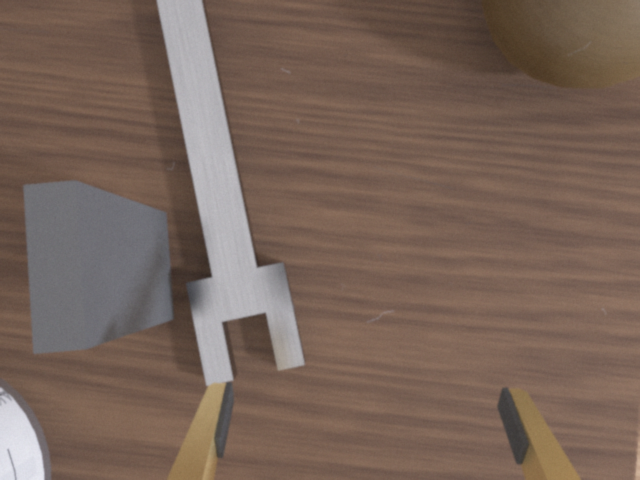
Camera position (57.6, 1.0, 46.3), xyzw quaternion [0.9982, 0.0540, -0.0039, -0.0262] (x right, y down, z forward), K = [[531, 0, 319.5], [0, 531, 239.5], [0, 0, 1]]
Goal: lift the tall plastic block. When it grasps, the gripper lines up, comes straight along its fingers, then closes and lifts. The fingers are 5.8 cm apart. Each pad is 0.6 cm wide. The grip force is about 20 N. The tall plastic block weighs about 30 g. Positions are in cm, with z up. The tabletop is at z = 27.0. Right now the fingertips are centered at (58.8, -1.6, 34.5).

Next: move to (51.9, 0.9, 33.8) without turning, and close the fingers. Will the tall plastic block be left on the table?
No

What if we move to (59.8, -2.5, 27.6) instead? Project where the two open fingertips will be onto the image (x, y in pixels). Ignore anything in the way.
(292, 373) and (458, 377)
